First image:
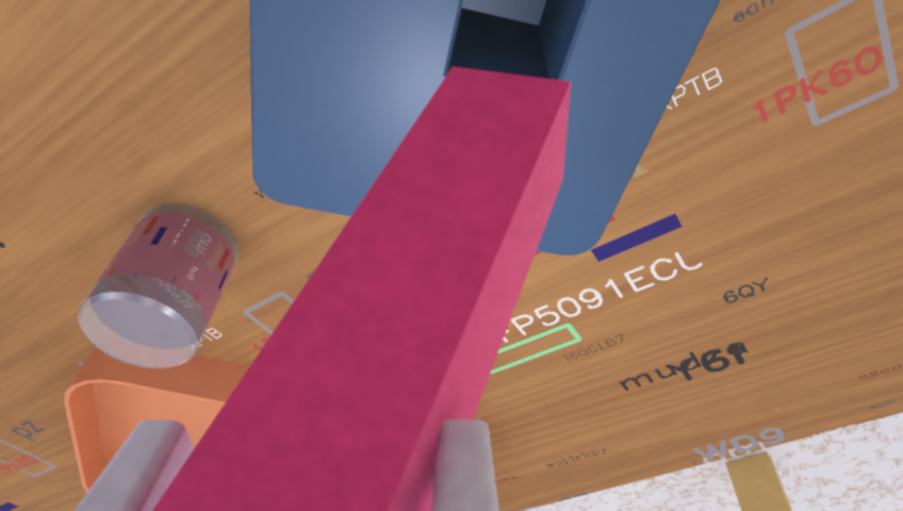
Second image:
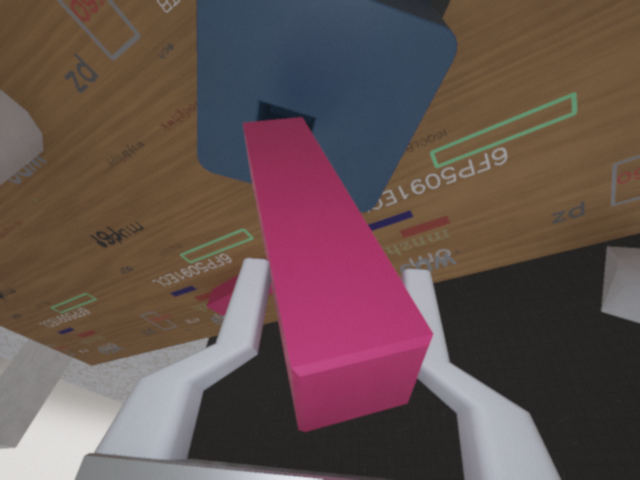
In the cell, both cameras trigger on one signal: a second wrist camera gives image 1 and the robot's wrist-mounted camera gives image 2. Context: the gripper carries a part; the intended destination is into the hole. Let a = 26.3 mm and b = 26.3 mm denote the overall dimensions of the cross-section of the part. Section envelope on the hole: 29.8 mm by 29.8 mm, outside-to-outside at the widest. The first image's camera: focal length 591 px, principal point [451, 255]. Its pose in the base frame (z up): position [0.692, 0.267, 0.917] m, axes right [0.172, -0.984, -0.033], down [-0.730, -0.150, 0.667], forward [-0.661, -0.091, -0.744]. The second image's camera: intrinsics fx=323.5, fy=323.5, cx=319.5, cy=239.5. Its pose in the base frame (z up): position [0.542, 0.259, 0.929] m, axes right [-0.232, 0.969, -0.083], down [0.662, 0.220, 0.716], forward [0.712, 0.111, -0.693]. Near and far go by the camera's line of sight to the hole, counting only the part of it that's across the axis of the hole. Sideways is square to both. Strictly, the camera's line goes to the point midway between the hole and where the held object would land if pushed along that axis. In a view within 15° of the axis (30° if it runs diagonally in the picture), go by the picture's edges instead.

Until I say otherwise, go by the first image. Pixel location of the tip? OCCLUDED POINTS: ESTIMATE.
[511, 122]

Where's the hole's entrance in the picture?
[516, 32]

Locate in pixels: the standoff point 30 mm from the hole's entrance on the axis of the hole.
[522, 84]

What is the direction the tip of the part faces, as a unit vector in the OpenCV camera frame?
[0.35, -0.71, 0.61]

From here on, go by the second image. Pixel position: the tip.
[275, 147]

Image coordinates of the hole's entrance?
[282, 135]

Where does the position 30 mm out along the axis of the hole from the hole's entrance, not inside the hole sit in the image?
[272, 166]

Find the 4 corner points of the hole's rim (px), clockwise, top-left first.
[259, 101], [315, 119], [302, 165], [252, 151]

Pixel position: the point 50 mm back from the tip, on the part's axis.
[295, 204]

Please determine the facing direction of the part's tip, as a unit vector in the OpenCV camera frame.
[-0.25, -0.62, 0.74]

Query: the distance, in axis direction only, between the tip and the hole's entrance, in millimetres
28.7 mm

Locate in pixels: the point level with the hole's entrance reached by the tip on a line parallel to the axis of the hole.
[285, 119]

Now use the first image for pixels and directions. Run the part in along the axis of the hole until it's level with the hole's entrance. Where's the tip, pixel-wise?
[506, 68]

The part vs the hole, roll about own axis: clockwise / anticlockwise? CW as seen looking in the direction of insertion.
anticlockwise

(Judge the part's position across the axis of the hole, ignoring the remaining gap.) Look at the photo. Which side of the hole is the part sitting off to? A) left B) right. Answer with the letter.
A

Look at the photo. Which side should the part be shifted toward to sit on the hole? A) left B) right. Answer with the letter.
B

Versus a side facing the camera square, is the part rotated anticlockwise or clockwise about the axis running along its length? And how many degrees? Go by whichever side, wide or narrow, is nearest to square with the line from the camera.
anticlockwise, 22.2°

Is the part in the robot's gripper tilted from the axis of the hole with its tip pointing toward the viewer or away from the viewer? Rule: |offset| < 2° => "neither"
toward

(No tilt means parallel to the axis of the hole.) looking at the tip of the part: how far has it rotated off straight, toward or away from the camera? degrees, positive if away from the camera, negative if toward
-4.1°

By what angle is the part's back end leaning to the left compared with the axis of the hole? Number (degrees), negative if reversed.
19.6

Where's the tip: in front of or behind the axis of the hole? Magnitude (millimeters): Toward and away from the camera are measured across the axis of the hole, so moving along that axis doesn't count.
behind, 9.4 mm

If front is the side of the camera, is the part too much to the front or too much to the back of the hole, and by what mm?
Too much to the back, 9.4 mm.

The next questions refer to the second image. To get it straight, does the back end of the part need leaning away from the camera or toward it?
Away from the camera

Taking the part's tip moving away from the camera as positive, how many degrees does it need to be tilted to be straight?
-13.0°
